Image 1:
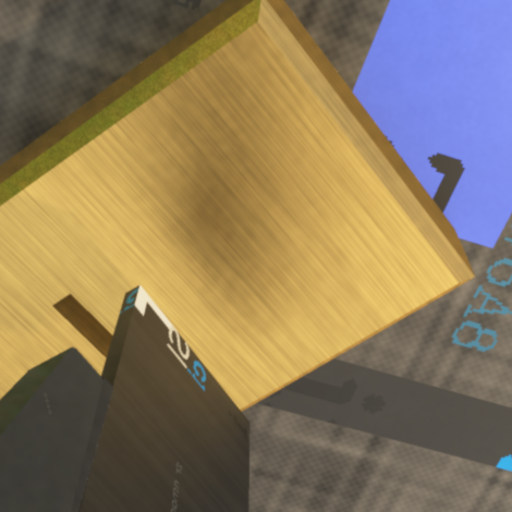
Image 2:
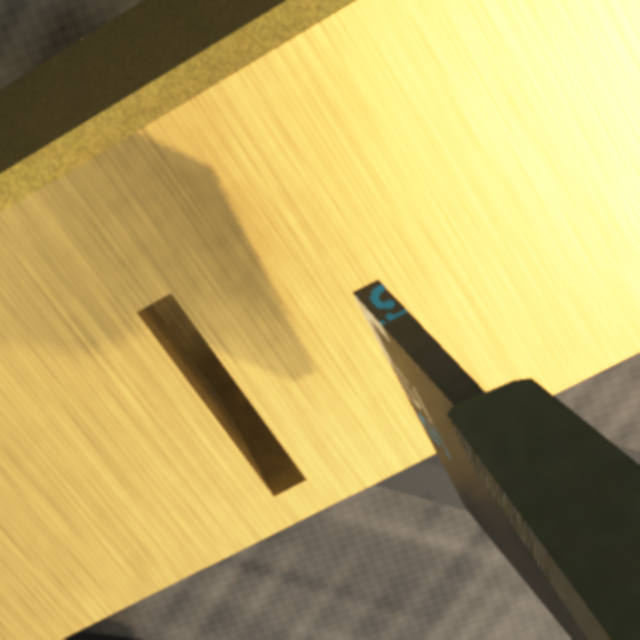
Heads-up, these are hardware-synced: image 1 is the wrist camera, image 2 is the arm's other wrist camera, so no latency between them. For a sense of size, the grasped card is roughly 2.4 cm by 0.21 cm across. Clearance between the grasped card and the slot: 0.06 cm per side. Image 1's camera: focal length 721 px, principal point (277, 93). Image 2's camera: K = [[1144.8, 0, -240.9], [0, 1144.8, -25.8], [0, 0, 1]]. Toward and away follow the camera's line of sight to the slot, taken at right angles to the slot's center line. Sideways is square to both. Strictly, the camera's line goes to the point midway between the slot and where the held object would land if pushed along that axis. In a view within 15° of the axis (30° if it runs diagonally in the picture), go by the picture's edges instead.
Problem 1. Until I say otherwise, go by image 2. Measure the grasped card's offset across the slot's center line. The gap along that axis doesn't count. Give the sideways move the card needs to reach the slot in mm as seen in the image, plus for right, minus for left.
-13 mm
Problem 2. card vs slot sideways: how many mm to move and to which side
13 mm, left
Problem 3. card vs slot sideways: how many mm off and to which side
13 mm, right
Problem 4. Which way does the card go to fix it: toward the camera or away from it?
Away from the camera, 1 mm.
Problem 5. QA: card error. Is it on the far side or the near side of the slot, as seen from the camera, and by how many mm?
Near side, 1 mm
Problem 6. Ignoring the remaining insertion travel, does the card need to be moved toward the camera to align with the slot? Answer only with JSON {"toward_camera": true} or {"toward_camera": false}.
{"toward_camera": false}
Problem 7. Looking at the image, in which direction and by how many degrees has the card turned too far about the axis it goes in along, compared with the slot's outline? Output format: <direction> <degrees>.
clockwise 5
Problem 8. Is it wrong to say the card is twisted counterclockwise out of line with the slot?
Yes
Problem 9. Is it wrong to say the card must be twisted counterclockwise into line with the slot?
No
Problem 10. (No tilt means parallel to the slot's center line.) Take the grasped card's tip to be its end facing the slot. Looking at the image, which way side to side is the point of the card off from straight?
Left
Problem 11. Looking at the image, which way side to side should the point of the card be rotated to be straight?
Right
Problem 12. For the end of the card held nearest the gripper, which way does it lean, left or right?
right
